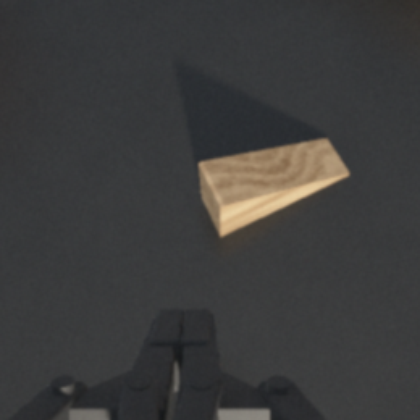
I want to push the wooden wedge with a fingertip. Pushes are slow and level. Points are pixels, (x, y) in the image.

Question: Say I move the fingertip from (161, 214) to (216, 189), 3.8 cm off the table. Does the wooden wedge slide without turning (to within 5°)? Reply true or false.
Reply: true
